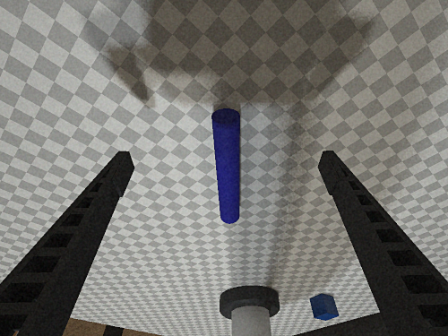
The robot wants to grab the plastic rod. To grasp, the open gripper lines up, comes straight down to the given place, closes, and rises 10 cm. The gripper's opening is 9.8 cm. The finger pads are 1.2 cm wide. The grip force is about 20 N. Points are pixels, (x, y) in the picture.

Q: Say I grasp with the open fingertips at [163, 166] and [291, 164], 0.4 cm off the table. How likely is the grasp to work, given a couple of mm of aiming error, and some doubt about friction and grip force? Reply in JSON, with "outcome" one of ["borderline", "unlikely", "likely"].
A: {"outcome": "likely"}
